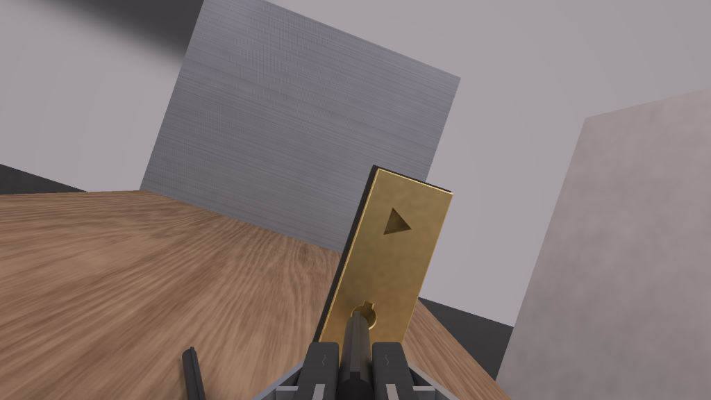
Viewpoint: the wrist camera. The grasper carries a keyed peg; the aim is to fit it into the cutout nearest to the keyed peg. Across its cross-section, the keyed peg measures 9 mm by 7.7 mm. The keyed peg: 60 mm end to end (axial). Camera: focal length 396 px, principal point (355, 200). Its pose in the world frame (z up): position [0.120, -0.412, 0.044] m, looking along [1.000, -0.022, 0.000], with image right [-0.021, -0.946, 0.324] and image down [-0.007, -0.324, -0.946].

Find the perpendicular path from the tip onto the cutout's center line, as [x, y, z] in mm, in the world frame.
[0.0, -2.2, 1.2]
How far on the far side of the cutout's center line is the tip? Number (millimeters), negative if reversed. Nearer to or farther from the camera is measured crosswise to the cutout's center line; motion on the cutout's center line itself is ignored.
0
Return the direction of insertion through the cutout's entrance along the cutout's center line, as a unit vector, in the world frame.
[1.00, -0.02, 0.00]
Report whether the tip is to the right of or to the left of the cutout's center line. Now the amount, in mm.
Left, 3 mm
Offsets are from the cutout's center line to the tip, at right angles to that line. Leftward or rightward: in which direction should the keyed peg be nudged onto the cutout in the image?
Rightward
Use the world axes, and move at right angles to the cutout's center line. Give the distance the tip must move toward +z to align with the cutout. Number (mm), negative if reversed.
+1
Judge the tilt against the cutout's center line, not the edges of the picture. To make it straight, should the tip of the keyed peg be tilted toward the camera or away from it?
The tip should be tilted 4.8° toward the camera.
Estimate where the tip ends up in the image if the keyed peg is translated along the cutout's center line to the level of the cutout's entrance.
(357, 318)
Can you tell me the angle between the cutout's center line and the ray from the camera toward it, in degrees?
16.6°
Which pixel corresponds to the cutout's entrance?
(363, 317)
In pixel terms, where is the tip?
(357, 326)
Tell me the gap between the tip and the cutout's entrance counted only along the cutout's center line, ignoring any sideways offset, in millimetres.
9 mm
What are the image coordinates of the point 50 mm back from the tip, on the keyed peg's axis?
(355, 380)
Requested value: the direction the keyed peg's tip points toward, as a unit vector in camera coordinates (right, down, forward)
[0.01, 0.08, 1.00]
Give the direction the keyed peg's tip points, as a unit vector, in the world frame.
[1.00, -0.06, -0.08]
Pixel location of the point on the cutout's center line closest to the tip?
(364, 325)
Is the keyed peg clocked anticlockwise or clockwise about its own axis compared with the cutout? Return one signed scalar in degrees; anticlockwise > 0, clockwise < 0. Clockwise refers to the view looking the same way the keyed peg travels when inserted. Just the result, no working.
+18.9
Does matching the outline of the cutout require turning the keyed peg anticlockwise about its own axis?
No
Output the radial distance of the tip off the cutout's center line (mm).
3 mm
